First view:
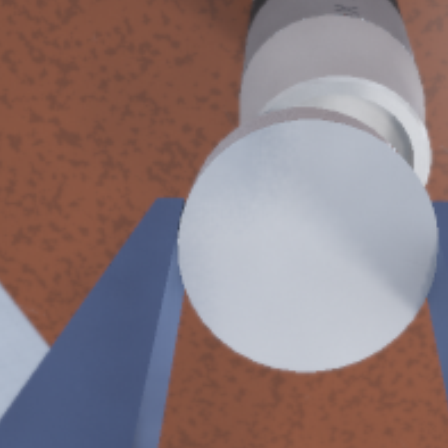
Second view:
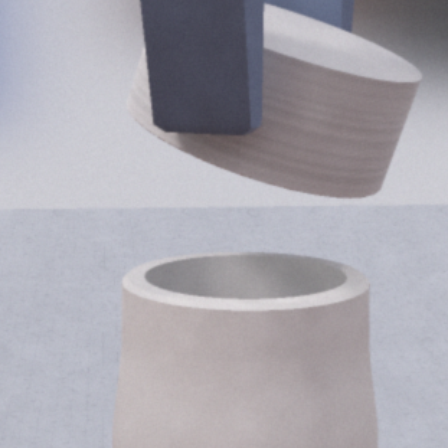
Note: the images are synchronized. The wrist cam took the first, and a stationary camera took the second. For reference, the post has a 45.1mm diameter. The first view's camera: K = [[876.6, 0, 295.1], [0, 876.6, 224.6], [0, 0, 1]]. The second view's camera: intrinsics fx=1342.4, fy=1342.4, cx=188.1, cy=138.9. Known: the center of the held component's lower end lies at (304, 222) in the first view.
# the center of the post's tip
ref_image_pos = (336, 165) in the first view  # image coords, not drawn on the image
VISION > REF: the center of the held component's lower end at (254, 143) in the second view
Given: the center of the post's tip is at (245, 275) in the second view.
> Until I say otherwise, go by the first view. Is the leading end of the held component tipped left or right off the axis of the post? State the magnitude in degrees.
3 degrees left

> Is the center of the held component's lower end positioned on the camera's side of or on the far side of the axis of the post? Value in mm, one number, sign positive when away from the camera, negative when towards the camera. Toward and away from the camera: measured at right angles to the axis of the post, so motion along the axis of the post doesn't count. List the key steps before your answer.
The first view: leading end at (304, 222), post at (336, 165)
The second view: leading end at (254, 143), post at (245, 275)
Let g be the gap along the axis, d the offset away from the first view's camera, and s the offset to the right in the first view
s ≈ -7.8 mm
In the first view it looks 11.6 mm out along the axis: 0.49 g + 0.87 d + 0.03 s = 11.6
In the second view it looks 24.6 mm out along the axis: 0.98 g + 0.05 d - 0.21 s = 24.6
Solving: g = 23.4 mm, d = 0.4 mm
=> 0.4

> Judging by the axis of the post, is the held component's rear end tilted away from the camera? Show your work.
If it were straight, the held component would be seen about 33° from end-on
It's seen about 14° from end-on
Its rear end leans 33 - 14 = 19° towards the camera, so its leading end points away from the camera
=> No
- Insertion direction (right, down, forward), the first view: [0.00, -0.55, 0.84]
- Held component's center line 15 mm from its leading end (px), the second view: (279, 67)
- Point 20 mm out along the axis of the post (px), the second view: (245, 167)
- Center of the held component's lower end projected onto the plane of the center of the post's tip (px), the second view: (253, 266)
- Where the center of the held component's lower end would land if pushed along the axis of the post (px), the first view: (303, 169)

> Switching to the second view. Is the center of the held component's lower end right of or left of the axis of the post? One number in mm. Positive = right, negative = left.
1.5

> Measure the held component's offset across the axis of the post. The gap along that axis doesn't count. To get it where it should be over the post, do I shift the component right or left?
left
